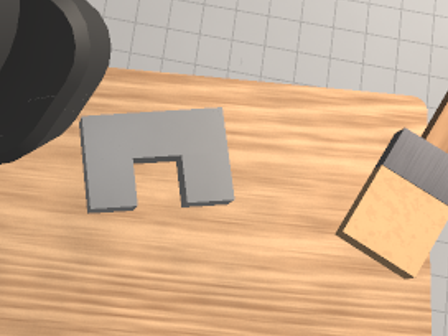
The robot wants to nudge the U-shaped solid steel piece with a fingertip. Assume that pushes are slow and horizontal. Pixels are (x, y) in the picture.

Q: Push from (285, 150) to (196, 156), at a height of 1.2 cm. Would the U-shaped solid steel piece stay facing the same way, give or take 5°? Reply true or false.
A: true
